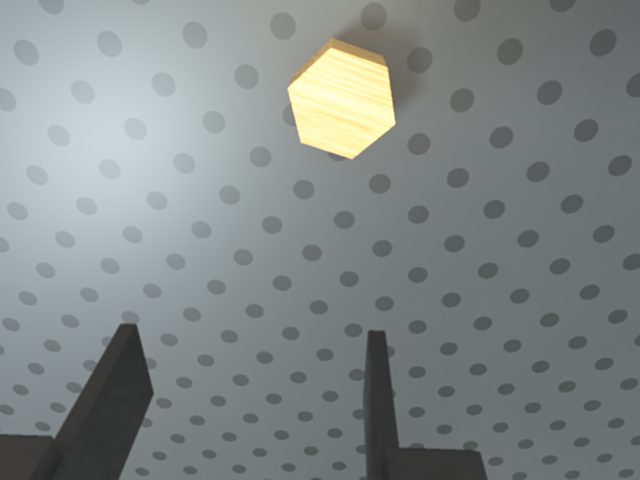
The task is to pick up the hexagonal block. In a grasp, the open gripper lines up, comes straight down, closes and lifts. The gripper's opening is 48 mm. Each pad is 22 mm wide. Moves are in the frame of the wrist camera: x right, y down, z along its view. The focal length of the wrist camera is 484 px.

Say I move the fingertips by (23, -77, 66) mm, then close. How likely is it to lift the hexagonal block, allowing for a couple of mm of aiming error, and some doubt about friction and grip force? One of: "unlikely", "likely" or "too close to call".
unlikely
